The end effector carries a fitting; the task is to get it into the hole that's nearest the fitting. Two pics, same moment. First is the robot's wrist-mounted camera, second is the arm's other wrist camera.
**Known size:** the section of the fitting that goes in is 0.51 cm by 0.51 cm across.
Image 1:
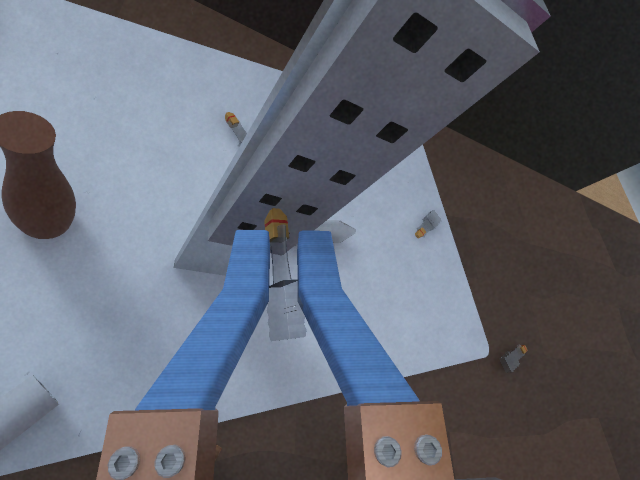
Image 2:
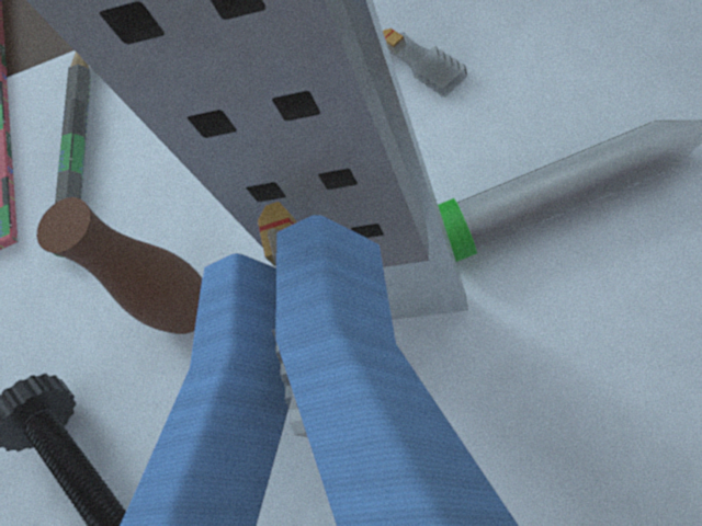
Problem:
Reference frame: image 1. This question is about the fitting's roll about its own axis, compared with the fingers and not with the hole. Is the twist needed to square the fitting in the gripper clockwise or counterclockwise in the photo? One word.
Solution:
counterclockwise
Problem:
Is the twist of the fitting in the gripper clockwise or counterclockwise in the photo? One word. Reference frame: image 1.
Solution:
clockwise
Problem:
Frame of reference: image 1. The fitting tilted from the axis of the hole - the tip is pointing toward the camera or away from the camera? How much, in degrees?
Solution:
Toward, 9 deg
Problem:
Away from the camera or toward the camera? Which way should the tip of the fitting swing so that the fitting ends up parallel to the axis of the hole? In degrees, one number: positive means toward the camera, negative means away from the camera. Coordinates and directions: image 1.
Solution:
-9
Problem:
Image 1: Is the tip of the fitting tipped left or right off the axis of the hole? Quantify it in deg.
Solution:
Left, 7 deg
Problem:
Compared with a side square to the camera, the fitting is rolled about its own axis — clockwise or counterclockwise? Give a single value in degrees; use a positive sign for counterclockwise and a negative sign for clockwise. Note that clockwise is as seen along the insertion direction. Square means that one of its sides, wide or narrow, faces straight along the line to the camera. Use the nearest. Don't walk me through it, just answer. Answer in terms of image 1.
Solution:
-28
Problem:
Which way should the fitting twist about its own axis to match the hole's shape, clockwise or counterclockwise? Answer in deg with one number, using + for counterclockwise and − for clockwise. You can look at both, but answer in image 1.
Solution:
+2
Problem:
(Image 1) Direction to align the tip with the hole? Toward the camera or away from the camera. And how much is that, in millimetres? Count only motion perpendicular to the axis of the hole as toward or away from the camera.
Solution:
Toward, 0.5 mm
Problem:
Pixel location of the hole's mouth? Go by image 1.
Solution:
[270, 200]
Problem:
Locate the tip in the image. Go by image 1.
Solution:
[274, 209]
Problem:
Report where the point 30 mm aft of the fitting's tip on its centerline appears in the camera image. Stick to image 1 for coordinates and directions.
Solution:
[285, 316]
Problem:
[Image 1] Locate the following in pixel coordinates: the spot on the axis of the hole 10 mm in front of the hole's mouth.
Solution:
[269, 231]
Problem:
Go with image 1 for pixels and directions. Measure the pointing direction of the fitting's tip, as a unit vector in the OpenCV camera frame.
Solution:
[-0.12, -0.96, 0.26]
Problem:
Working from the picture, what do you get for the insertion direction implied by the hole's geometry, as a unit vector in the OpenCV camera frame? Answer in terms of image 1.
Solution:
[-0.02, -0.91, 0.42]
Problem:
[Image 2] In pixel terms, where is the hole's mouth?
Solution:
[266, 192]
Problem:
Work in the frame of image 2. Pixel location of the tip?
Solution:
[274, 206]
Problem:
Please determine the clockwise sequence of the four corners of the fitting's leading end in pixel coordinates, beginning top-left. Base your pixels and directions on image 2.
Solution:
[264, 205], [278, 201], [283, 207], [269, 211]
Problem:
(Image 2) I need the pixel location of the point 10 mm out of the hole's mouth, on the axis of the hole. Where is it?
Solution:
[265, 248]
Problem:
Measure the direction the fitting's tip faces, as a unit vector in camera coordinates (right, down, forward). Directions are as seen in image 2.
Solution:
[-0.22, -0.90, 0.36]
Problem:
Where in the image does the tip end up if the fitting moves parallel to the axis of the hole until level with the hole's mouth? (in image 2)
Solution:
[274, 190]
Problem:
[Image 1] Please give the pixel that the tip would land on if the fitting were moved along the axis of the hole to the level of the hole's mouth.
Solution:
[275, 201]
